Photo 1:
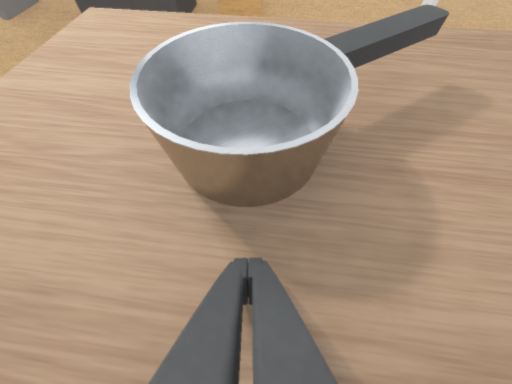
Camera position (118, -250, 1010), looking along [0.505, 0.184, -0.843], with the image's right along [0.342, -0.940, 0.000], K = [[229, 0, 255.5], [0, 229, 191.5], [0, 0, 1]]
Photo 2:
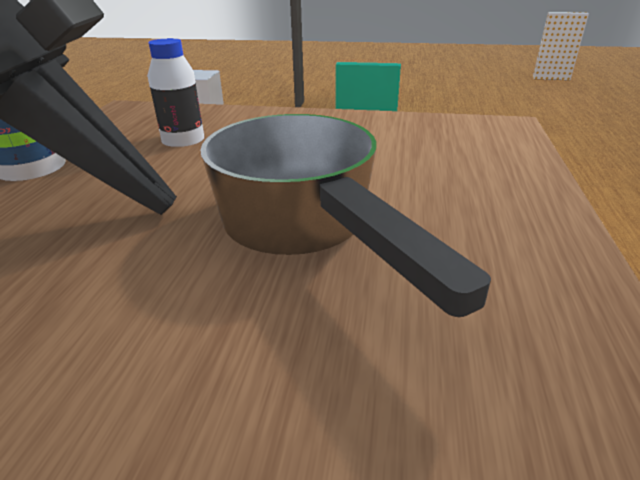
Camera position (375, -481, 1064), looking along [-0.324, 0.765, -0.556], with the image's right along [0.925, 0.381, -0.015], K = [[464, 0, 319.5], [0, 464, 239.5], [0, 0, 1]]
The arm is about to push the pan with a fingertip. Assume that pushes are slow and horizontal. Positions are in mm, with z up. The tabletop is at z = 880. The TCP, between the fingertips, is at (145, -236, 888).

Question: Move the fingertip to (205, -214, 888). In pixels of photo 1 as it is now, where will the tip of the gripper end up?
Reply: (249, 171)

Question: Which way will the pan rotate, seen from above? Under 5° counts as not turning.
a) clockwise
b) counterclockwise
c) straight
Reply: c

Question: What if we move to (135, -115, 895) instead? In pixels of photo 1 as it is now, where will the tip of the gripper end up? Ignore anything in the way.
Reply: (42, 209)
